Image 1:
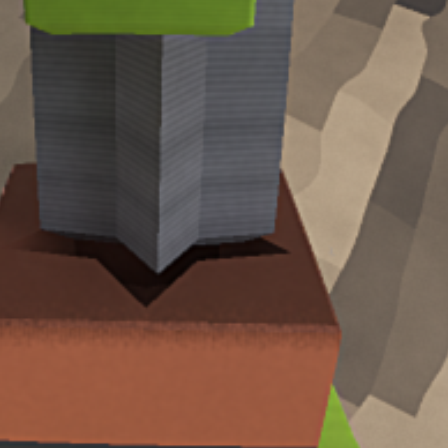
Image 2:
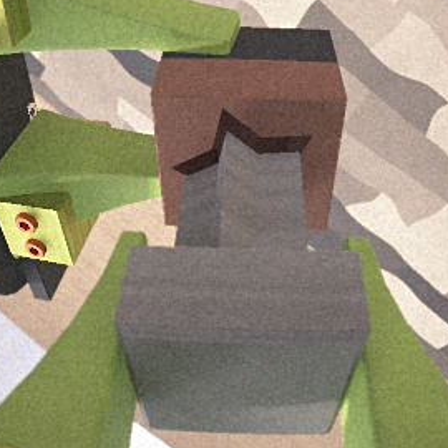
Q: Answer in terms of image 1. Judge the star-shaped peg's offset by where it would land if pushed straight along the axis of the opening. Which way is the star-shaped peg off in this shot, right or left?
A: It's off to the right.
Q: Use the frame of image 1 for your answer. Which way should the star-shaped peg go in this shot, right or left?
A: It should go left.
